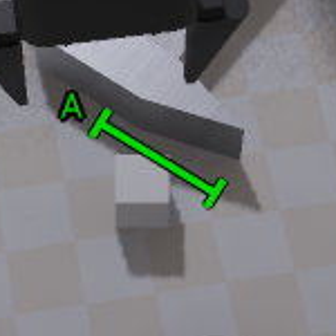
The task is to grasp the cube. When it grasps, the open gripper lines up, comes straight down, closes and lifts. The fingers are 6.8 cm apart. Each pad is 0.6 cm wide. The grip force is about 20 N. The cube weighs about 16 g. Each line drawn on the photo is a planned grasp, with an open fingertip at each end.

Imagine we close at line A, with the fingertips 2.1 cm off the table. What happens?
It slips out as the fingers close.
